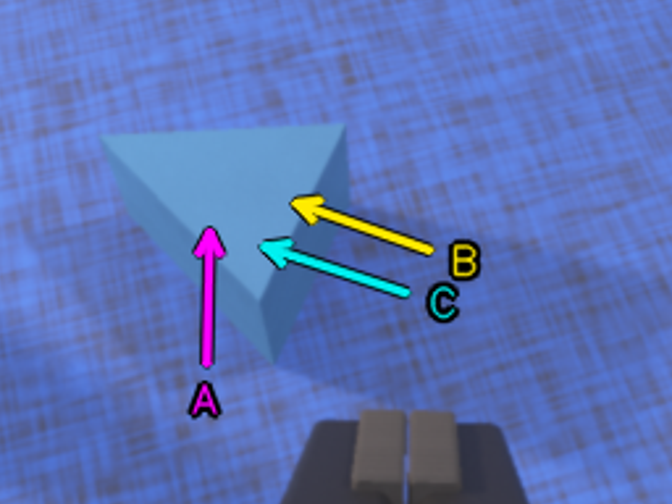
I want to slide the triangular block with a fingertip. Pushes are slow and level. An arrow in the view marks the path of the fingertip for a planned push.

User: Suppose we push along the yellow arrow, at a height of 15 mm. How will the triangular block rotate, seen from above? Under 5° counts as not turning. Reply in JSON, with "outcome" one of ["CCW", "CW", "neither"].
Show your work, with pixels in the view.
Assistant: The push goes from (429, 250) to (296, 203).
In the view, it goes mostly left.
The center of mass is at (243, 223). Projected to the push's height, it's at (245, 235).
The push's line passes above the center of mass.
Pushing left, above the center of mass, turns it counterclockwise.
Answer: {"outcome": "CCW"}
